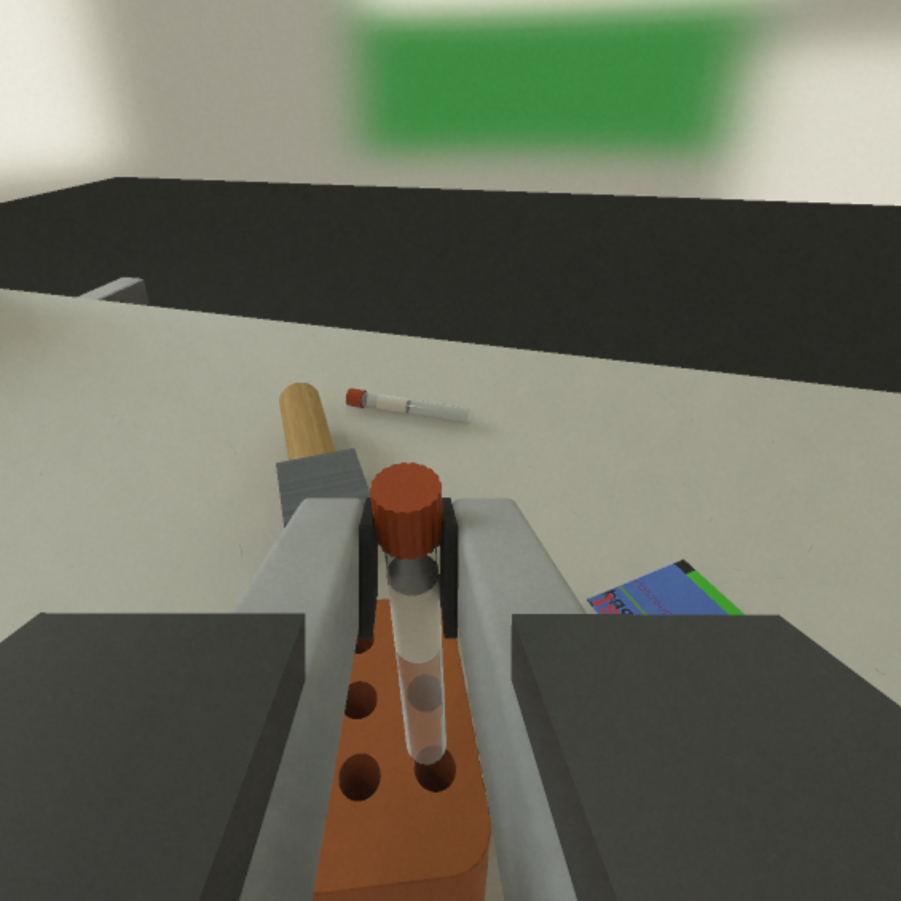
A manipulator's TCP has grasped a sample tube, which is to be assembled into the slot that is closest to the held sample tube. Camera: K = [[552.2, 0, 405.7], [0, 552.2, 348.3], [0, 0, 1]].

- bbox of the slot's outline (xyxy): [414, 745, 456, 792]
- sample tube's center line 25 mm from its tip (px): (421, 676)
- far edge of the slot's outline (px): (434, 745)
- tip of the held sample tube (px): (426, 744)
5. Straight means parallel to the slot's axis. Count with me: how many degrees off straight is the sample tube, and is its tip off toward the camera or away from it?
2.8 degrees, away from the camera.
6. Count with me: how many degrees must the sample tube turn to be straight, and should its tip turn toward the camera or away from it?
2.8 degrees, toward the camera.
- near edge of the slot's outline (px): (435, 792)
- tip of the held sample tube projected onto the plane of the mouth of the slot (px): (426, 781)
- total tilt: 3.5°
